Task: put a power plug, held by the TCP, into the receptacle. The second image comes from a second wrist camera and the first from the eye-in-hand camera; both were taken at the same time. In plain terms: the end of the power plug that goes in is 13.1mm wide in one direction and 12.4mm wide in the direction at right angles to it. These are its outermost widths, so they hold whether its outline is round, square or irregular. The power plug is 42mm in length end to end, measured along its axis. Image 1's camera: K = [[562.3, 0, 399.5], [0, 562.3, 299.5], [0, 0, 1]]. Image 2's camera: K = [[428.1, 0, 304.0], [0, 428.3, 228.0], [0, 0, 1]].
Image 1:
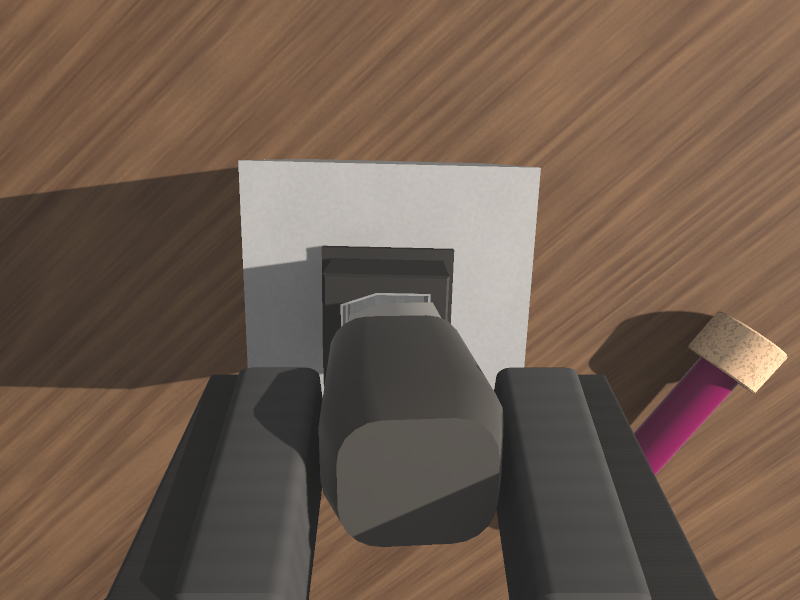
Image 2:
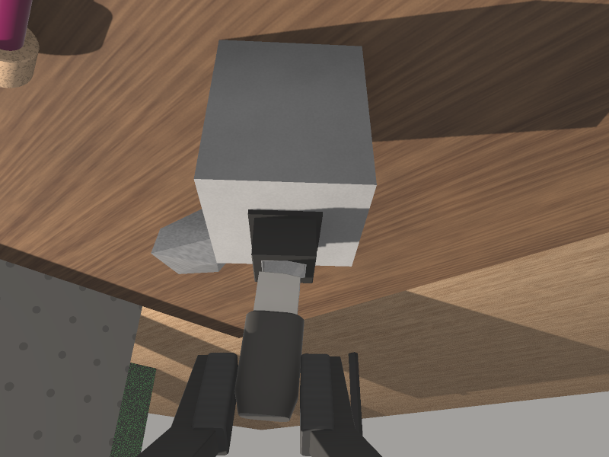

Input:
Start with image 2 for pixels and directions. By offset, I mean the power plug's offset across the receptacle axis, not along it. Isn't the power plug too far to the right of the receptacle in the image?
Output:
No
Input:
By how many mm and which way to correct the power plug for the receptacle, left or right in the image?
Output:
1.1 mm right
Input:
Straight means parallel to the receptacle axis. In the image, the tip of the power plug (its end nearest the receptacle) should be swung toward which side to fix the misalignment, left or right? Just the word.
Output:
left
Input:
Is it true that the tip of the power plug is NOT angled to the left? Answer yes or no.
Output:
yes
